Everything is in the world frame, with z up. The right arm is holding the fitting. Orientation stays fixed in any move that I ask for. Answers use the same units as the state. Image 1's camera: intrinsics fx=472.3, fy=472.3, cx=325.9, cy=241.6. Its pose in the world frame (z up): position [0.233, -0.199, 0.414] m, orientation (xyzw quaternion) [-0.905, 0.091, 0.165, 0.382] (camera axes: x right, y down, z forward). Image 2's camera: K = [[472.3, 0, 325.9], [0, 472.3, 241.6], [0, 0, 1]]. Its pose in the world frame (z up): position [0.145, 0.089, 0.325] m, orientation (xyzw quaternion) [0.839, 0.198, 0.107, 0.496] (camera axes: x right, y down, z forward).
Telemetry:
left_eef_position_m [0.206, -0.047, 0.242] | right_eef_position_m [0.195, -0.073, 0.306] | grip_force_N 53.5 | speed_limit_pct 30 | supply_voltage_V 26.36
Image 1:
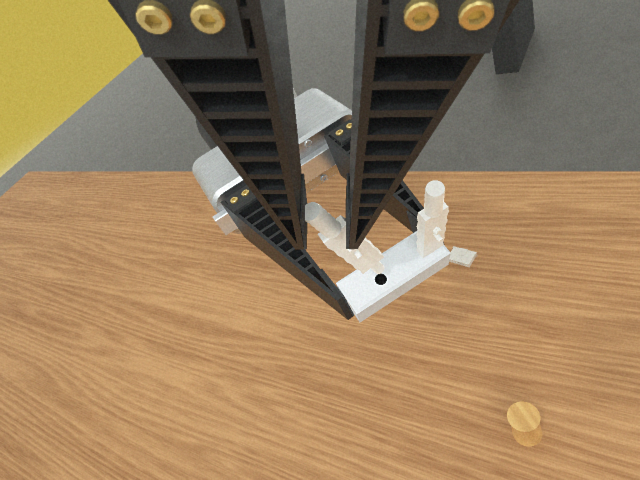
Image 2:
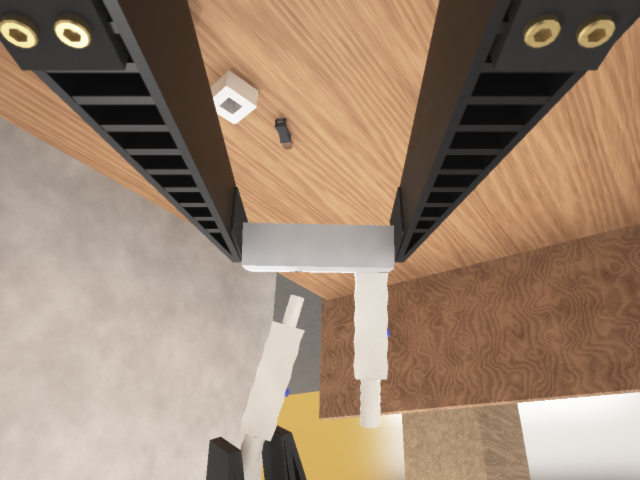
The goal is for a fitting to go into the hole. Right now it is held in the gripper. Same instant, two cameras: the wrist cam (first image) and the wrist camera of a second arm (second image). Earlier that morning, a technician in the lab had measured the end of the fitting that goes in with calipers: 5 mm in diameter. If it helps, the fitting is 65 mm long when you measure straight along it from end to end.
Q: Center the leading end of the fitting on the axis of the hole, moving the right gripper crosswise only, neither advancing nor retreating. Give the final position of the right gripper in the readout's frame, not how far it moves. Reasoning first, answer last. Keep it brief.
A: Now at [0.195, -0.073, 0.306]
Move by [0.000, -0.002, -0.001]
x: 0.195 + 0.000 = 0.195
y: -0.073 - 0.002 = -0.075
z: 0.306 - 0.001 = 0.305
=> [0.195, -0.075, 0.305]
